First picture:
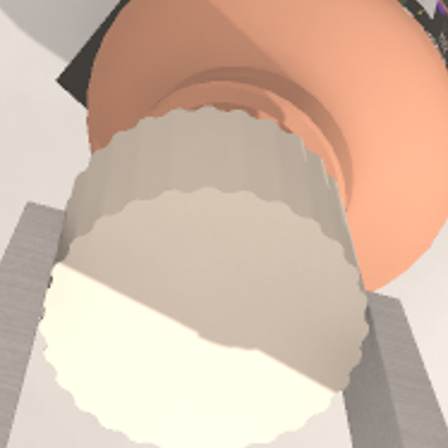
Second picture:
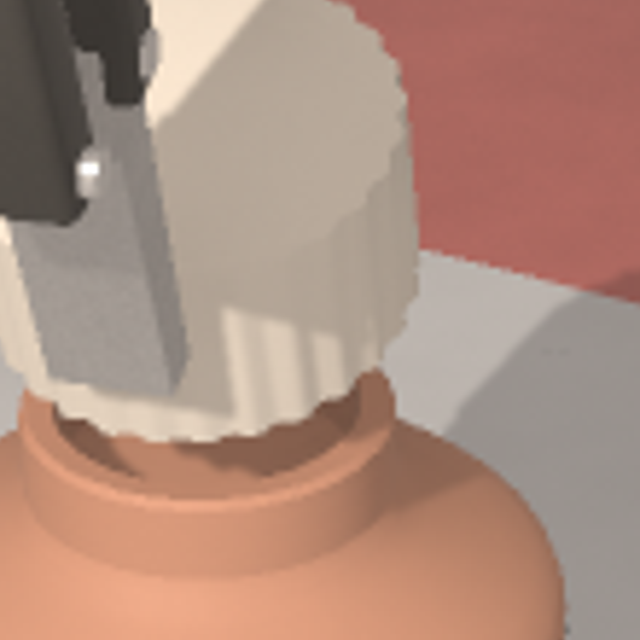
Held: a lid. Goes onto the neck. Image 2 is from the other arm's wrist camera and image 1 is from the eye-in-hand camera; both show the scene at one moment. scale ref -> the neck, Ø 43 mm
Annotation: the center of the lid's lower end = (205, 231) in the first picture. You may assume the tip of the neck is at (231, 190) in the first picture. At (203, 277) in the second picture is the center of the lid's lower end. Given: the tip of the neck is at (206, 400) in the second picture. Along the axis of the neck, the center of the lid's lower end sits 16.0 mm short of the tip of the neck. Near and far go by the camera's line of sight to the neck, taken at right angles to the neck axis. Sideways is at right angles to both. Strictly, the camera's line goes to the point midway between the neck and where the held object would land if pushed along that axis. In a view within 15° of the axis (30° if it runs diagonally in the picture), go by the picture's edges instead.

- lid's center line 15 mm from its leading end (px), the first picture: (205, 287)
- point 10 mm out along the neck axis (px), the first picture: (215, 215)
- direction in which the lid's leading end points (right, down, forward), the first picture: [-0.02, -0.35, 0.94]
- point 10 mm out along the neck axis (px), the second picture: (203, 324)
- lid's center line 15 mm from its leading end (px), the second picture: (187, 182)
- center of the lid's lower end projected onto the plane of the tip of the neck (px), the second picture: (206, 399)
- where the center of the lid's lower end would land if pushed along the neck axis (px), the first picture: (231, 190)

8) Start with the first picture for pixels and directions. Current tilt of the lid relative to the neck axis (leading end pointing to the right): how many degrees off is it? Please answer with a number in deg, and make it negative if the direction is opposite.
-17.8

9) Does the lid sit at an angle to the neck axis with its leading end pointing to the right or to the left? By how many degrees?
left, 17.8°

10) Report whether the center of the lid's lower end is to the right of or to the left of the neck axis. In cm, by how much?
left, 0.01 cm

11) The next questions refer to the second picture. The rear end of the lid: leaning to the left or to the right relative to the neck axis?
left
